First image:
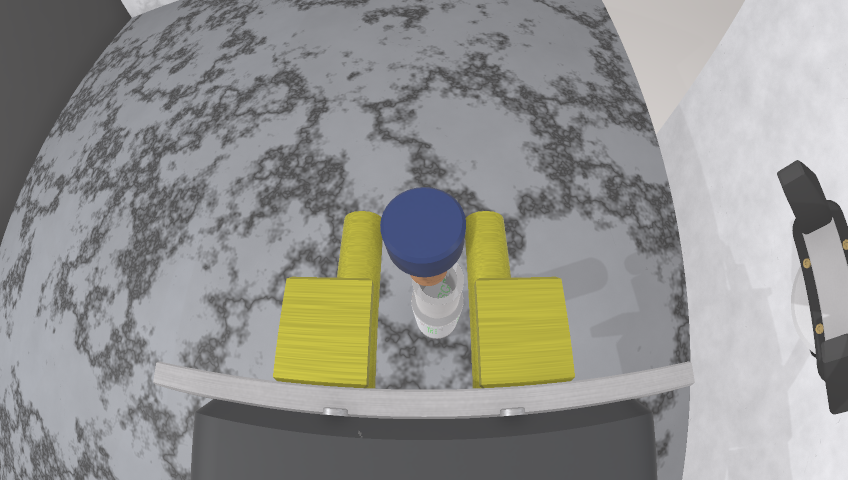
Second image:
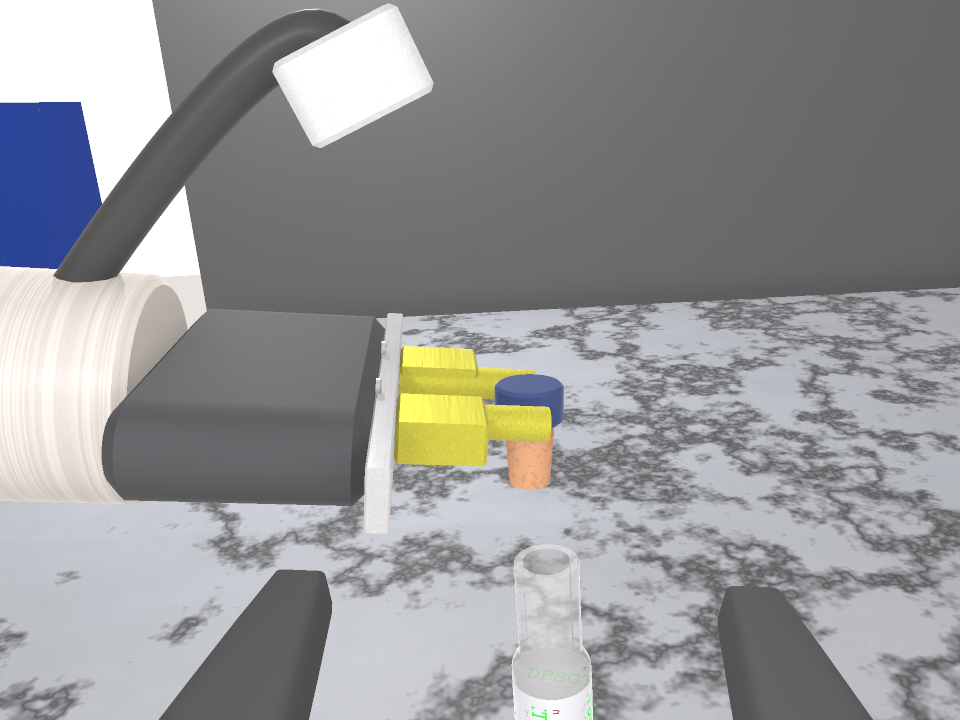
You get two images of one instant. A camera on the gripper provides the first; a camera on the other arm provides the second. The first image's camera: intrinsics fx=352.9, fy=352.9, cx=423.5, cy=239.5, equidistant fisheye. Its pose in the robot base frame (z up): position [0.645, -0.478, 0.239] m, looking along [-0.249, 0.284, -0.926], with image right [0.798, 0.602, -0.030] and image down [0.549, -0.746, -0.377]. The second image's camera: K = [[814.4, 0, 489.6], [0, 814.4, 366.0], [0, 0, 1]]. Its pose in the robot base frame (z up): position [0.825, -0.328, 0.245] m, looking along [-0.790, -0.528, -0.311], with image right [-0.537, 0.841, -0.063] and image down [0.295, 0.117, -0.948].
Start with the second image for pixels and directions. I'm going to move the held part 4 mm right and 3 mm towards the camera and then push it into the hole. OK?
No. Swing the held part's rear end 2.4 deg left, pivoting on its lower end. Then make that move, and push it straight in.

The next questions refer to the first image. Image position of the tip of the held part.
(428, 267)

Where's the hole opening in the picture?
(438, 279)

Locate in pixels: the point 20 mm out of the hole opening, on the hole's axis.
(438, 264)

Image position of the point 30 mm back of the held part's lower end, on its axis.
(423, 226)

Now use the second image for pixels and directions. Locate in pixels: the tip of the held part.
(529, 480)

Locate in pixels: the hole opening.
(546, 561)

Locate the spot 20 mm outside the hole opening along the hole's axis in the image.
(543, 506)

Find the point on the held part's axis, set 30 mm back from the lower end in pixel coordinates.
(529, 392)

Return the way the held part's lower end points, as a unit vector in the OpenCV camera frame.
[0.02, 0.96, 0.29]

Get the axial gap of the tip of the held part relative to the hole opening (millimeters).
28 mm

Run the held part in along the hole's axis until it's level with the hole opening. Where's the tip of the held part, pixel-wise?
(533, 556)

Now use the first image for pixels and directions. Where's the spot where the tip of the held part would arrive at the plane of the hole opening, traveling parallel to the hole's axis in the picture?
(429, 288)

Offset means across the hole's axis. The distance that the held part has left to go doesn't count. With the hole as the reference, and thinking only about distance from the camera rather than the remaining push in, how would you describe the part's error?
Closer to the camera than the target
